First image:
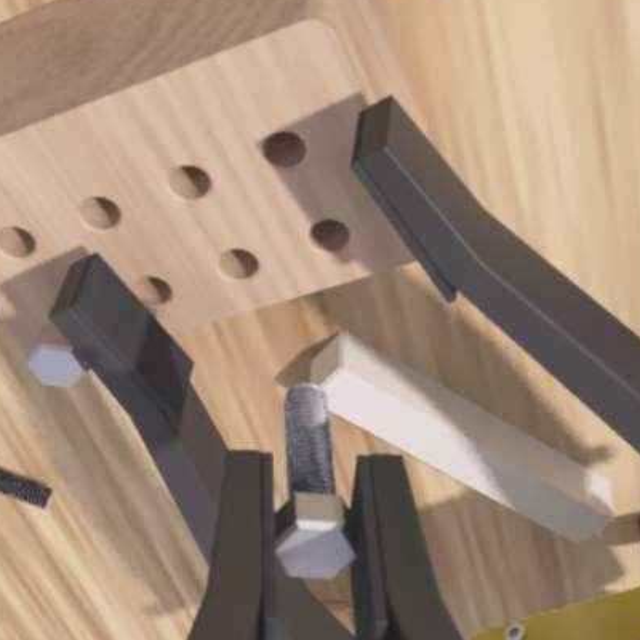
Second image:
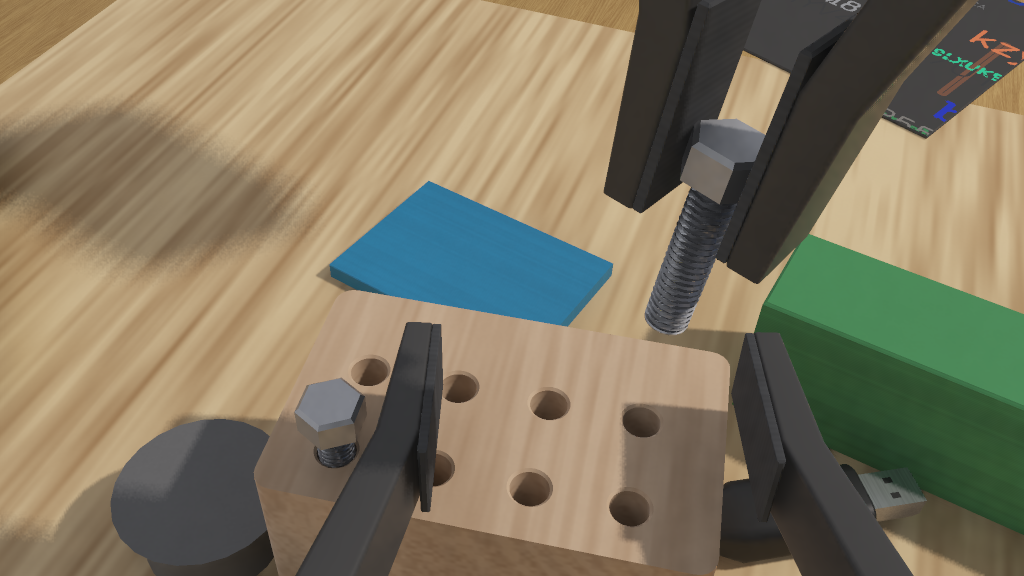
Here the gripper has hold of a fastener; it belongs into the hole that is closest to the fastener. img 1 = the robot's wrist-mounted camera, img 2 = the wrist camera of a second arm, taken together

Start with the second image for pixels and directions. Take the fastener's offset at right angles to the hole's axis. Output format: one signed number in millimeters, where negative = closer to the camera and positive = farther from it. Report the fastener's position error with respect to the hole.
3.4
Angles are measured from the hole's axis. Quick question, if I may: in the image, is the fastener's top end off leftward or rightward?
It is off 7° rightward.
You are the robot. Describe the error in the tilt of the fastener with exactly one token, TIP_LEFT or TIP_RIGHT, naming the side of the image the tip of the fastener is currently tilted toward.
TIP_LEFT
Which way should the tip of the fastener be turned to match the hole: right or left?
Right
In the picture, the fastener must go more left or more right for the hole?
More right
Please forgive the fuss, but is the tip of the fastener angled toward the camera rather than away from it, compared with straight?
Yes
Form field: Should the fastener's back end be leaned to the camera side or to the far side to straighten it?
The back end should be leaned 4° to the camera side.
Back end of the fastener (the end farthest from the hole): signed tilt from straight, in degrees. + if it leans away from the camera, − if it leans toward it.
4°
